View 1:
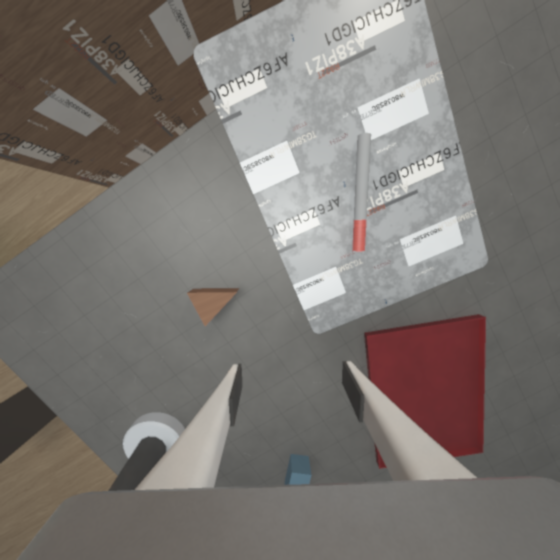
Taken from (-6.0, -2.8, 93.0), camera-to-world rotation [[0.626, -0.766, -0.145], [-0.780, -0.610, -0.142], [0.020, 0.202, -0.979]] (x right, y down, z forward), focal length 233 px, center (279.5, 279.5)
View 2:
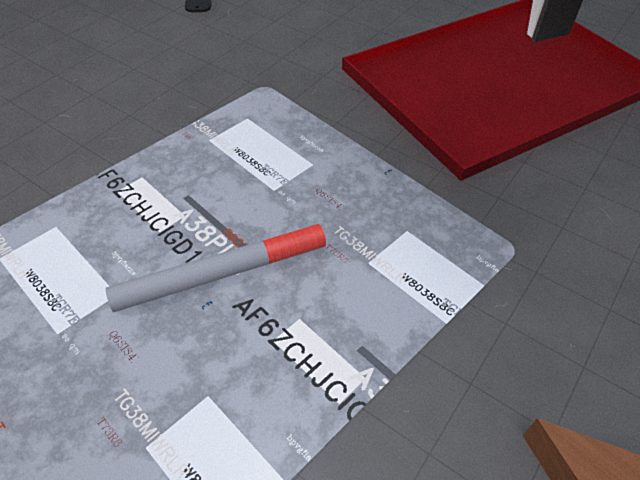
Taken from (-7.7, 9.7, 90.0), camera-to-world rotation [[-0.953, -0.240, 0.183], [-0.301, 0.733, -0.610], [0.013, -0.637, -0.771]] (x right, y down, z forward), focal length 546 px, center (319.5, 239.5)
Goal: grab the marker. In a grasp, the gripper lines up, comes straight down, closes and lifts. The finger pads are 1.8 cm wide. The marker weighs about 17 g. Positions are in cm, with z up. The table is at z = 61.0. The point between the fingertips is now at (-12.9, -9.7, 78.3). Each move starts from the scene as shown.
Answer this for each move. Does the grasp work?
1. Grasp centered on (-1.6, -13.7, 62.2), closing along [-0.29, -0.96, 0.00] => No
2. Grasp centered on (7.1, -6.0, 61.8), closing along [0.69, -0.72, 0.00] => Yes
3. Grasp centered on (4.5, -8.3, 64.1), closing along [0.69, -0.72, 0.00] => No
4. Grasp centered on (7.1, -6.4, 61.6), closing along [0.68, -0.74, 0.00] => Yes
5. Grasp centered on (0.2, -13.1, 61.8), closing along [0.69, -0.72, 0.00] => Yes
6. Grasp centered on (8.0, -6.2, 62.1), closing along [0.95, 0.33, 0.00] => No
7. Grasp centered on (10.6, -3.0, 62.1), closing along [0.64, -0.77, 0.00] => No
